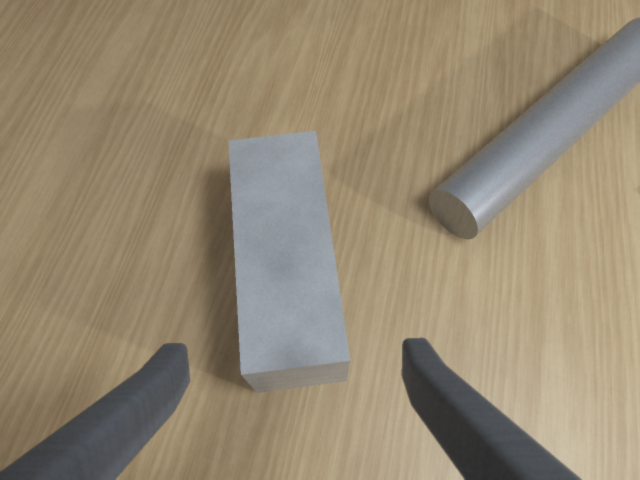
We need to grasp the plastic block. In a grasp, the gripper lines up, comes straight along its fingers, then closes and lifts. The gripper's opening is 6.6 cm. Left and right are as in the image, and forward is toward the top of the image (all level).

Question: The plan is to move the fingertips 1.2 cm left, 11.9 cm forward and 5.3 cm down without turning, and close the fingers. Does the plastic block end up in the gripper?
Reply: No.

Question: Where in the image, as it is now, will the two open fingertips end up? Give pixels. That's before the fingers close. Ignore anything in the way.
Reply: (218, 150) and (347, 146)

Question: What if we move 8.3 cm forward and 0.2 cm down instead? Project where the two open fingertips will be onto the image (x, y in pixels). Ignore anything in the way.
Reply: (214, 147) and (385, 143)

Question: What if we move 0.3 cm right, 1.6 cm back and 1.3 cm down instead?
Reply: (204, 422) and (410, 418)

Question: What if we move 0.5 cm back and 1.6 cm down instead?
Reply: (199, 390) and (396, 386)

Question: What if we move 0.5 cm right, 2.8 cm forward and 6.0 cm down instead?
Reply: (242, 328) and (390, 325)

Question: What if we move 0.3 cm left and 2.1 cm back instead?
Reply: (170, 437) and (396, 432)
